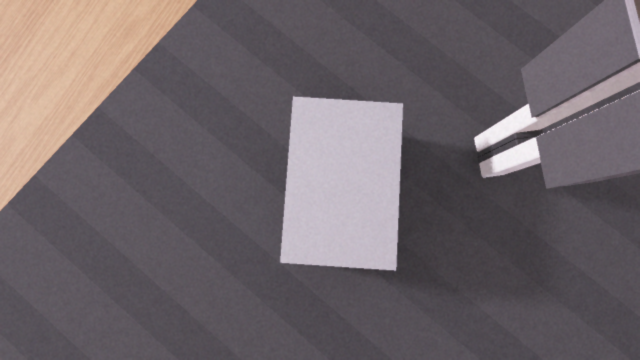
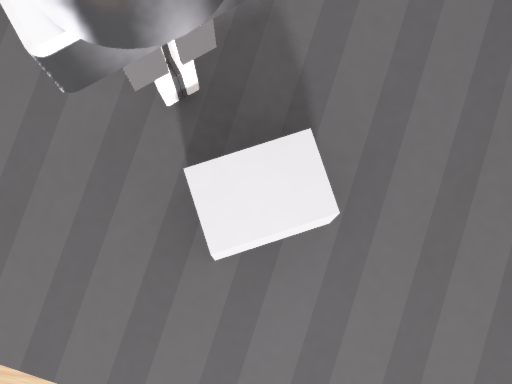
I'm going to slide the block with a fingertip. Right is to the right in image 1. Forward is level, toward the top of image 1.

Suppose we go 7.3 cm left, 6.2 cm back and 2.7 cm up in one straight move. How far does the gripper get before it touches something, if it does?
About 6.1 cm
